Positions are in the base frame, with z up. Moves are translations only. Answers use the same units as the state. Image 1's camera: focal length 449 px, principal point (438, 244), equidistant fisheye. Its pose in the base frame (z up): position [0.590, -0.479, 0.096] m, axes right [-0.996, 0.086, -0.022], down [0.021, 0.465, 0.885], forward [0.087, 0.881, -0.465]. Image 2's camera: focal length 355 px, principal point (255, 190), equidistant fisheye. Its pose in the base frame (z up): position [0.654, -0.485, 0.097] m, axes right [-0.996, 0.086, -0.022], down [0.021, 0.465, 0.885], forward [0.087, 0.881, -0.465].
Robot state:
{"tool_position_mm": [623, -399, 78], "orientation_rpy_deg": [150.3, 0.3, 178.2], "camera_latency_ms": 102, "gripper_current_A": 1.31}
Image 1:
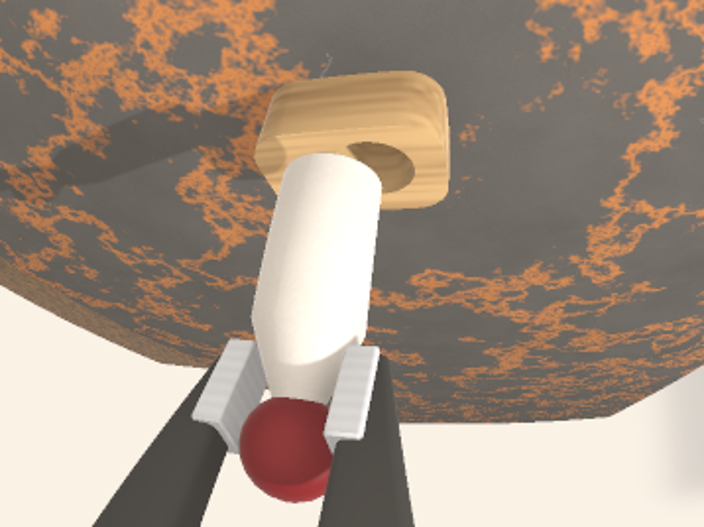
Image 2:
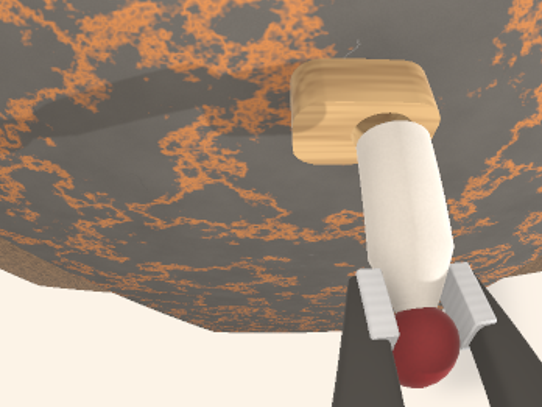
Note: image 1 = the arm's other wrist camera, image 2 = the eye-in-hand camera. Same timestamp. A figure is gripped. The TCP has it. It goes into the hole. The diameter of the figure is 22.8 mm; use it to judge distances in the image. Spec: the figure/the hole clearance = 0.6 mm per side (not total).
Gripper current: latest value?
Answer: 1.31 A
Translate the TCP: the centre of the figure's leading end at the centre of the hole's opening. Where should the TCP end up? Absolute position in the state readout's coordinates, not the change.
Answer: [619, -381, 61]
